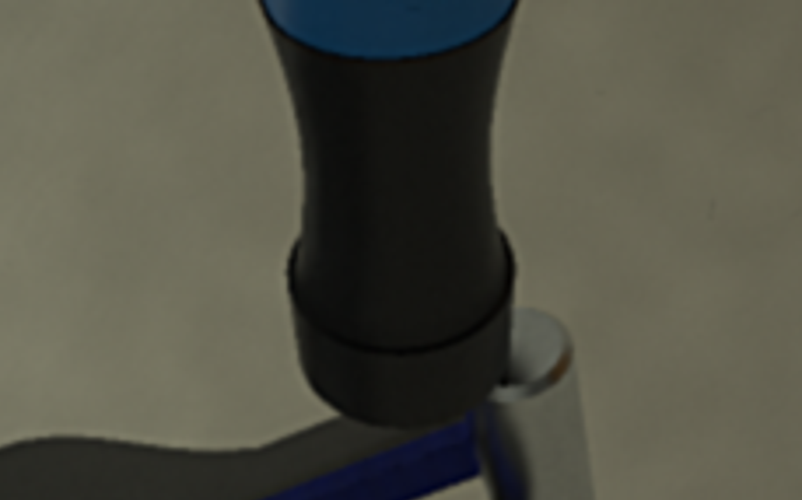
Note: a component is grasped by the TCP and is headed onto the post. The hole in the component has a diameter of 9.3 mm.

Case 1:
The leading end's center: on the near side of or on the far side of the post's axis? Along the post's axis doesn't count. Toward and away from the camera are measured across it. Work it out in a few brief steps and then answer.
Leading end at (404, 345), post at (510, 346)
Gap along the axis ≈ 1.4 mm
Pushed straight on, it lands at (408, 358)
Its miss has a component of 14.1 px to the far side
Scale that way ≈ 10.85 px/mm
Offset = 14.1 / 10.85 = 1.3 mm
Final answer: far side
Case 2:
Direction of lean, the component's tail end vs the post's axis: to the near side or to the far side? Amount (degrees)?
near side, 4°
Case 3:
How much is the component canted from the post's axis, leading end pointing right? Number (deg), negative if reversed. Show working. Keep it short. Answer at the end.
Leading end at (404, 345)
20 mm back along its center line: (395, 126)
If it were straight, that would be at (332, 123)
The difference has a component of 60.1 px right
At about 17.8 px/mm, that's 60.1 / 17.8 = 3.4 mm
Its tail end leans asin(3.4 / 20) = 10° that way, so its leading end points left
Final answer: -10
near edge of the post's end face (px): (521, 385)
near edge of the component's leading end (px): (422, 430)
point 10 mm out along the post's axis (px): (487, 244)
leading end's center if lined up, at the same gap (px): (507, 332)
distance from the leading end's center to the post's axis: 7.1 mm
